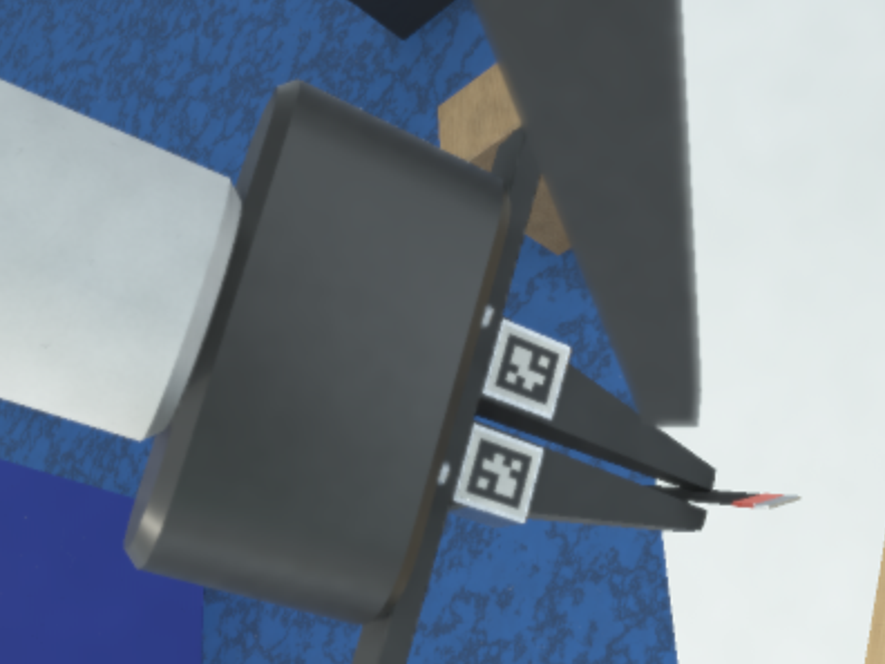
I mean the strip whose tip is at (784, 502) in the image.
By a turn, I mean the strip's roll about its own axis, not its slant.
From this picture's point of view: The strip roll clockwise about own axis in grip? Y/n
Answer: No
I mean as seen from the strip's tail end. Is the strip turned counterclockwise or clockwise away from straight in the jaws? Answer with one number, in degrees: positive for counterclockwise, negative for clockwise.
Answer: -27
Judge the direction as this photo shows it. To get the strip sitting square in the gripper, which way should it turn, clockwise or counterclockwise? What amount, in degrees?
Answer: 27° clockwise
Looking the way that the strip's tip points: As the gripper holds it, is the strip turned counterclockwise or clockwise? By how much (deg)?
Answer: 27° clockwise
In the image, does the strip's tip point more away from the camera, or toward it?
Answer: Toward
